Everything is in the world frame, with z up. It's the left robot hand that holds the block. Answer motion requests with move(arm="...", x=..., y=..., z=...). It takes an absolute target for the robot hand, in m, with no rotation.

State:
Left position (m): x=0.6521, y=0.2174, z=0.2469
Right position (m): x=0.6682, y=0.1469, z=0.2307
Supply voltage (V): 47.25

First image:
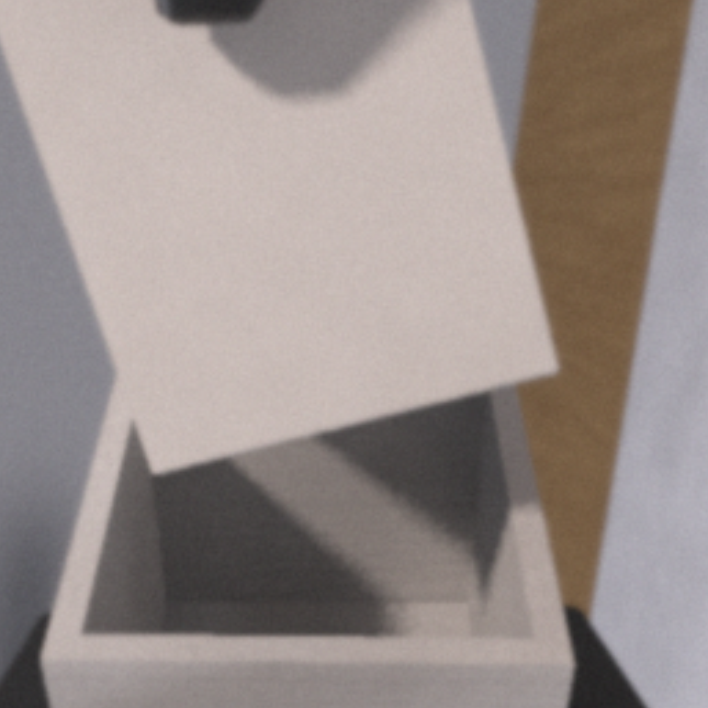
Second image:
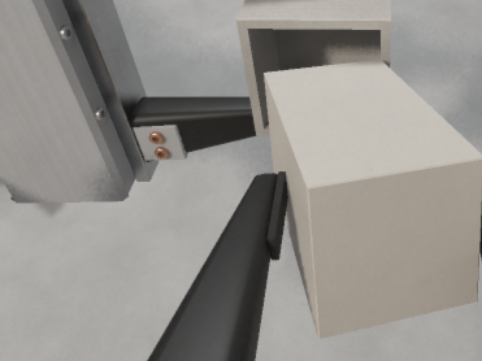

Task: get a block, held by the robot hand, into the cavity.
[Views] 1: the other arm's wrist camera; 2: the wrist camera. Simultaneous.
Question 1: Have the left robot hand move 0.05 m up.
move(arm="left", x=0.6521, y=0.2174, z=0.2969)
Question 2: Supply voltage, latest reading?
47.25 V
